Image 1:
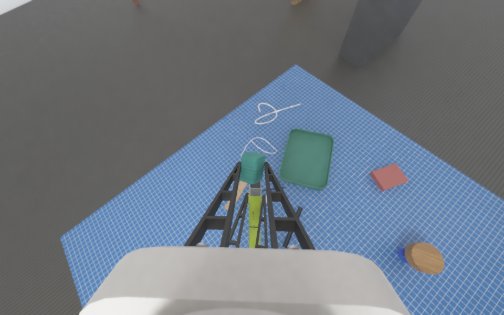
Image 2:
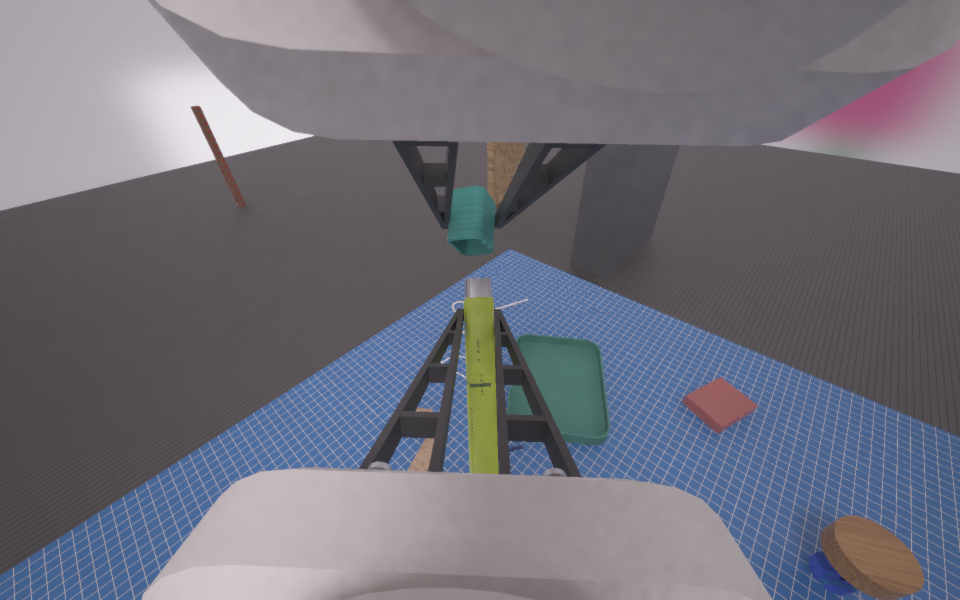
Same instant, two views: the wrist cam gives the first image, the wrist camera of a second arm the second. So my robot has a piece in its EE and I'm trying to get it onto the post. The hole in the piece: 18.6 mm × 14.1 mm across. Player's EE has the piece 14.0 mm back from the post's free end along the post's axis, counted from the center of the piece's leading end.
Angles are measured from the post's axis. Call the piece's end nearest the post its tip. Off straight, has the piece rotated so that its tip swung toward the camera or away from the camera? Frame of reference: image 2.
Toward the camera
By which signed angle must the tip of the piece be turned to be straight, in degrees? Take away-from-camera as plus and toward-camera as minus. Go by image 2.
+8.7°
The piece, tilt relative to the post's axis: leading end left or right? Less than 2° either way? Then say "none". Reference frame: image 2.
left
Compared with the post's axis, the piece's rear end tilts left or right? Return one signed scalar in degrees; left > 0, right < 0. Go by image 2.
-5.3
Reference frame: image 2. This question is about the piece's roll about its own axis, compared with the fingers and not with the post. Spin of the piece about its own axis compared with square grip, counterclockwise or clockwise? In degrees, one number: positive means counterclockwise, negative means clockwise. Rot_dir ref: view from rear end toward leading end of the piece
-27.2
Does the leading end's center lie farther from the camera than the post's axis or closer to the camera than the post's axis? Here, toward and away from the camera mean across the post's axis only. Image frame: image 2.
closer
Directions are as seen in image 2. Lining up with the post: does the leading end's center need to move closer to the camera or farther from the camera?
farther
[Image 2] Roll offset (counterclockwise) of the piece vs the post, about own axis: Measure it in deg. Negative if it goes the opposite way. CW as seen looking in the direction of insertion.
-27.6
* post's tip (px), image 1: [255, 184]
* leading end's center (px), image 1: [251, 179]
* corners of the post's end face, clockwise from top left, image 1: [249, 180], [260, 180], [261, 188], [249, 188]
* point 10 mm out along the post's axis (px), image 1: [255, 176]
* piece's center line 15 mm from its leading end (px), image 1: [252, 164]
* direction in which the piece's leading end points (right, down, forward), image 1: [-0.11, 0.96, 0.25]
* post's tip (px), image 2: [477, 280]
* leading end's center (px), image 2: [470, 247]
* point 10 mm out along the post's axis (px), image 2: [476, 261]
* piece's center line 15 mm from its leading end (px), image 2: [472, 217]
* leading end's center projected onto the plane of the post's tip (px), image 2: [472, 276]
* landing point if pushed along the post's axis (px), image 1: [251, 191]
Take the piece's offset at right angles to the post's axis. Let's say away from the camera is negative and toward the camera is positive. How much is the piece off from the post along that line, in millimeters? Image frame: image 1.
+14.2 mm
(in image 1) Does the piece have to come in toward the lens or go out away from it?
out
